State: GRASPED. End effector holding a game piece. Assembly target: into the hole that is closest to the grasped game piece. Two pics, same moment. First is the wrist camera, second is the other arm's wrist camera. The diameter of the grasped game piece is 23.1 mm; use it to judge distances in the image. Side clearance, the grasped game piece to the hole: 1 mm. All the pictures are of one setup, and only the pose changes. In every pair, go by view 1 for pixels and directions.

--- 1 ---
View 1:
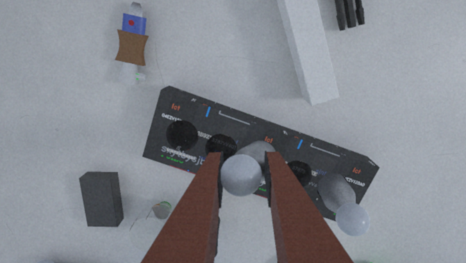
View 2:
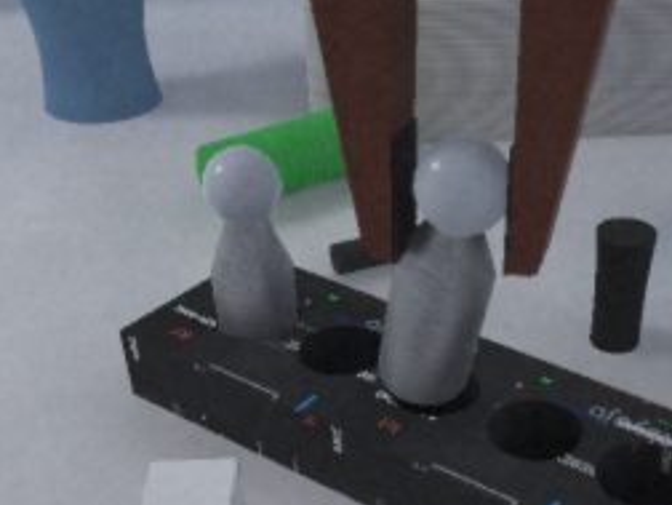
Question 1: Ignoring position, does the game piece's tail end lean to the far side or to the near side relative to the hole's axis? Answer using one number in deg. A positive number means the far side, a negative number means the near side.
-16

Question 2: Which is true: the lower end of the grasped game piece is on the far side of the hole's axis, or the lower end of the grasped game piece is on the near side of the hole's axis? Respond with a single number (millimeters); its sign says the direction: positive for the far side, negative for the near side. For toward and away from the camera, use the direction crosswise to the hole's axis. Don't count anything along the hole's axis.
-10.1

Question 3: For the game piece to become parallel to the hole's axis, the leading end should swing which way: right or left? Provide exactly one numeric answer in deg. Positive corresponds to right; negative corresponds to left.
-10

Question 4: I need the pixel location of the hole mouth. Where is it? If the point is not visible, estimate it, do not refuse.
[259, 162]

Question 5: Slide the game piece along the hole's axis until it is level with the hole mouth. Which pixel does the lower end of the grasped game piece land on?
[259, 149]

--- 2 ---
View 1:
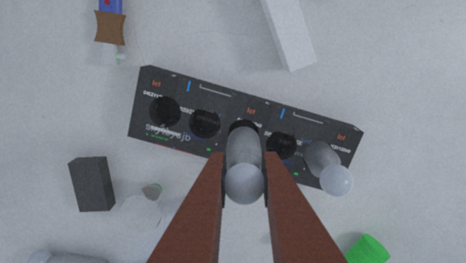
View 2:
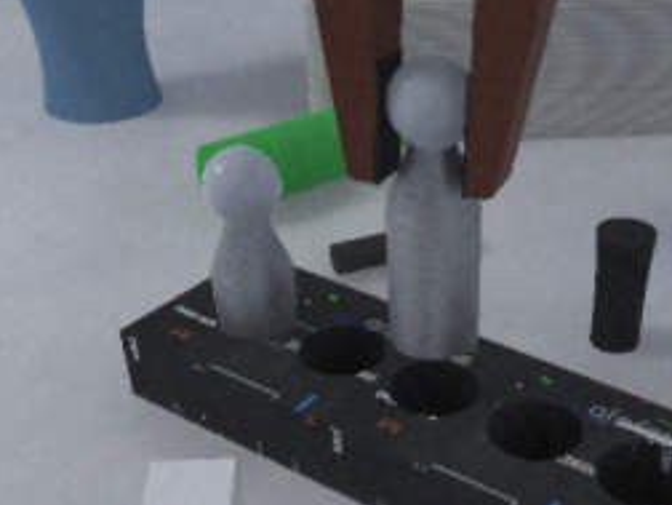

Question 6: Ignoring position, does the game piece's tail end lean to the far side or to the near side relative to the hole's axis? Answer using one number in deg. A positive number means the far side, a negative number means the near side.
0

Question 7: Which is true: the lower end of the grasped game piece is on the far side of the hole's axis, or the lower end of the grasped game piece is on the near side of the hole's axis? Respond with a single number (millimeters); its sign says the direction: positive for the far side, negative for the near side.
0.0

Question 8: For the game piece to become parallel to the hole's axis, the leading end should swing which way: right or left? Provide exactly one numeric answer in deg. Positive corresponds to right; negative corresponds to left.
0

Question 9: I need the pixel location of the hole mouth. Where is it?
[243, 134]

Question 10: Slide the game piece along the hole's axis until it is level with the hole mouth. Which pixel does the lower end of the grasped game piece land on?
[243, 134]

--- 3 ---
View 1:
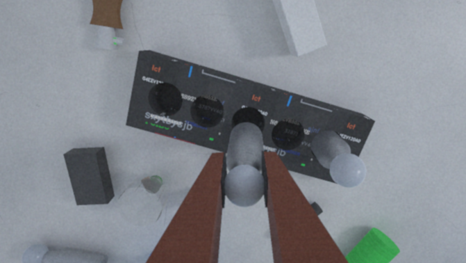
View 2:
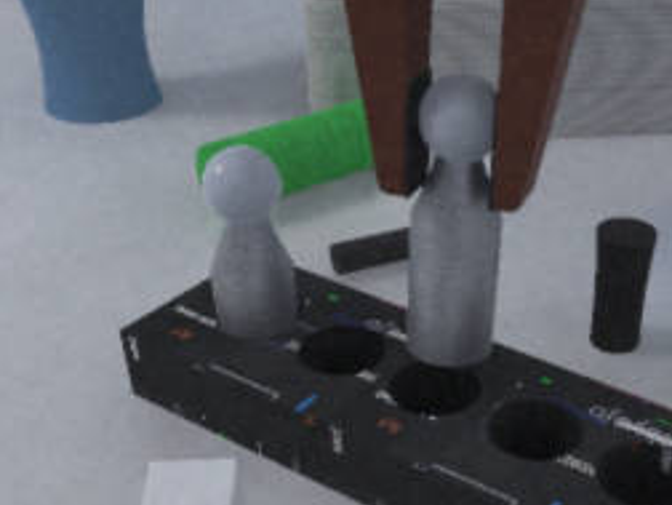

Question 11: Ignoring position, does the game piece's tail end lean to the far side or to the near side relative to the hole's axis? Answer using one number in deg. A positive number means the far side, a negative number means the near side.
3

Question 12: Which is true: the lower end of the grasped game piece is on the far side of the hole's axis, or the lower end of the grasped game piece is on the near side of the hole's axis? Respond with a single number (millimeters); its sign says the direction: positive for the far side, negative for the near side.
7.7

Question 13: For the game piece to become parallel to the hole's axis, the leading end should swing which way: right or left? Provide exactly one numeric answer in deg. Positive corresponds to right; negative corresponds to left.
-2

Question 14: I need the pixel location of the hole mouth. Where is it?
[248, 123]

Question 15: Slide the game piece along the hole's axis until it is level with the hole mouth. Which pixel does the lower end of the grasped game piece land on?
[246, 133]

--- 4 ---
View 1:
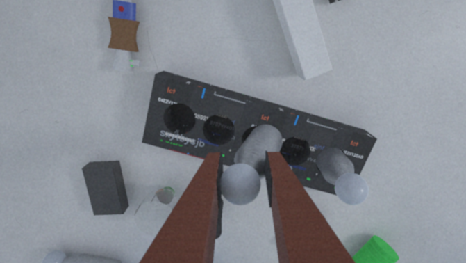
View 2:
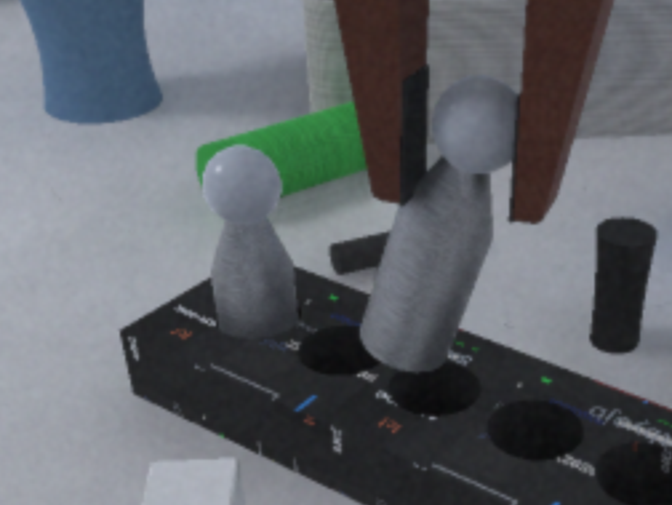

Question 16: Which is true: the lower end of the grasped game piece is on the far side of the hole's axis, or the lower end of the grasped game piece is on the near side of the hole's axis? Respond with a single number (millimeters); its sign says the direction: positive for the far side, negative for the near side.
-6.8

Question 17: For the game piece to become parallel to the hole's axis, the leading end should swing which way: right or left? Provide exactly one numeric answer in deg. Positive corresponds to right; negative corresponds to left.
-17

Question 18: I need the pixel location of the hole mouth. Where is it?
[257, 140]

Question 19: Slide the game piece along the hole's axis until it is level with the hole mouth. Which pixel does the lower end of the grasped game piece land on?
[264, 131]
